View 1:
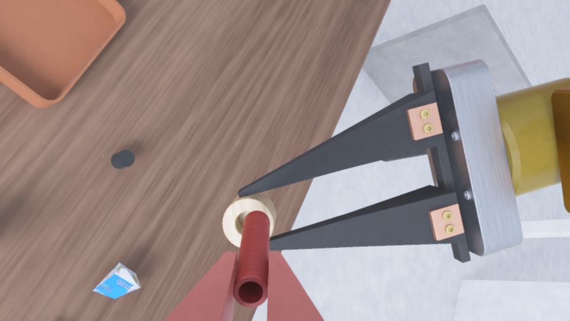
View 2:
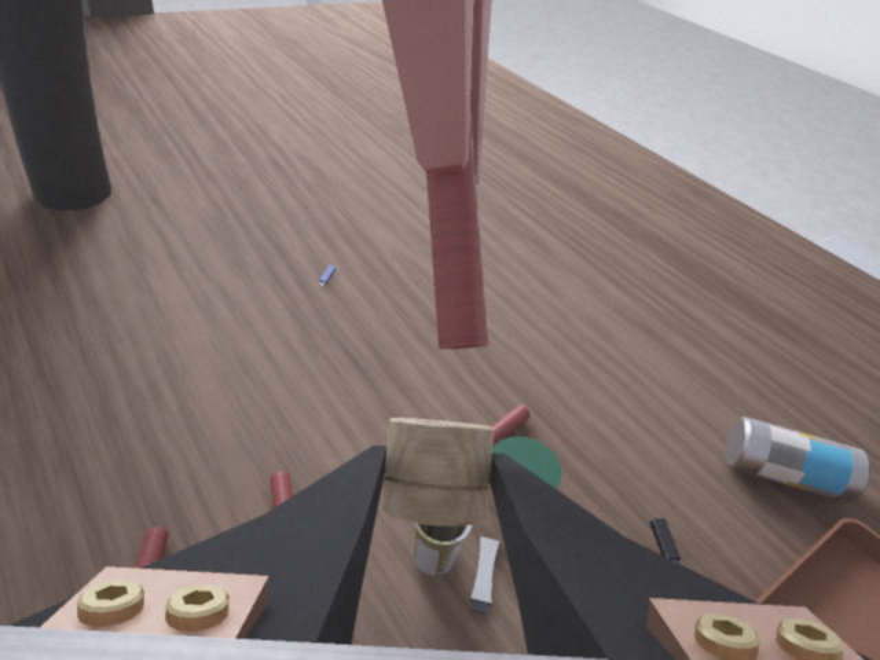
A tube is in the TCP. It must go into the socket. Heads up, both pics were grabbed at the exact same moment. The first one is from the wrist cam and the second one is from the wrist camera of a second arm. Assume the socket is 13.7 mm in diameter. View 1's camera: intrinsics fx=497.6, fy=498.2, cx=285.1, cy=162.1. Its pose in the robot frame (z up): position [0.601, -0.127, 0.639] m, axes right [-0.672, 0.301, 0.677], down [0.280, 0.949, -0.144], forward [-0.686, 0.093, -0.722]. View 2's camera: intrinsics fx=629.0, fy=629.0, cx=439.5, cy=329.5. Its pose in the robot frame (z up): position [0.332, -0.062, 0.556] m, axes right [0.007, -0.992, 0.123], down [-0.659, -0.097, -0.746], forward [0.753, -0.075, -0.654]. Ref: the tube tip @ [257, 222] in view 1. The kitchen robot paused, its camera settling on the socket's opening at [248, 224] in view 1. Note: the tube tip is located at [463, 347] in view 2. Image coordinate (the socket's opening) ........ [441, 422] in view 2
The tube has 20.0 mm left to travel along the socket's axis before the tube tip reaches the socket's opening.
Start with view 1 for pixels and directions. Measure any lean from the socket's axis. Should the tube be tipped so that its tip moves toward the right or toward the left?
Its tip should move toward the right.
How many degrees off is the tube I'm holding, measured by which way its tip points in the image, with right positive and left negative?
-3°
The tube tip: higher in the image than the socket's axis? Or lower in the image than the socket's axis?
higher
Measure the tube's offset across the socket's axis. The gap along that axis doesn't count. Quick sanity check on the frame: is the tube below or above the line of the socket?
Above
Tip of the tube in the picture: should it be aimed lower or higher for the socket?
lower
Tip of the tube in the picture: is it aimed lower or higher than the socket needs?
higher
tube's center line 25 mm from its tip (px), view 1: [255, 243]
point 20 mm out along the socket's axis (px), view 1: [243, 233]
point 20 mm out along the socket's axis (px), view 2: [448, 348]
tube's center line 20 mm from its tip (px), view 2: [457, 270]
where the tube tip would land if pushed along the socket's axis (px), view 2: [456, 425]
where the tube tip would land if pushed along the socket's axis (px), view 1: [260, 214]
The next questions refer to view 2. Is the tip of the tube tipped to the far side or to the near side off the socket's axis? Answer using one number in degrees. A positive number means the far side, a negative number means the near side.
1
